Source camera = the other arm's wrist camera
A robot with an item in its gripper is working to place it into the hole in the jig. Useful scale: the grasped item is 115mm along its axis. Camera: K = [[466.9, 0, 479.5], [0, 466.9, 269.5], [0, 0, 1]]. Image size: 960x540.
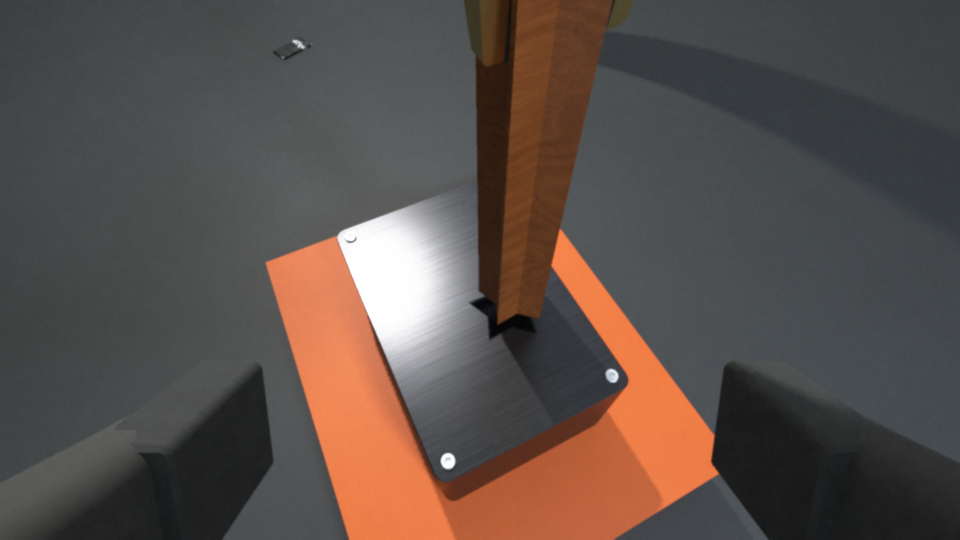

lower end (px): (513, 296)
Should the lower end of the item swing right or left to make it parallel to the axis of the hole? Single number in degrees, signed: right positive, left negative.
0
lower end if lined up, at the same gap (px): (507, 301)
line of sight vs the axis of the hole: 28°
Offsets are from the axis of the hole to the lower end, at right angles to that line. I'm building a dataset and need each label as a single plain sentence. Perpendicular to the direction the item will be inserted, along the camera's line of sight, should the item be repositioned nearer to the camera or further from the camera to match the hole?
It should be repositioned nearer to the camera.
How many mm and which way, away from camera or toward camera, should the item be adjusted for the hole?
2.3 mm toward the camera.
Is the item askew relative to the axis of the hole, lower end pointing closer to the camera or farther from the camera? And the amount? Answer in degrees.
0°
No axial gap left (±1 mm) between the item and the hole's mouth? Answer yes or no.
no
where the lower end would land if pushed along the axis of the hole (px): (512, 303)
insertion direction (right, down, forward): [0.00, 0.54, 0.84]
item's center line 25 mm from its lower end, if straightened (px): (517, 258)
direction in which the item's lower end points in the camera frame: [0.00, 0.54, 0.84]
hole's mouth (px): (507, 307)
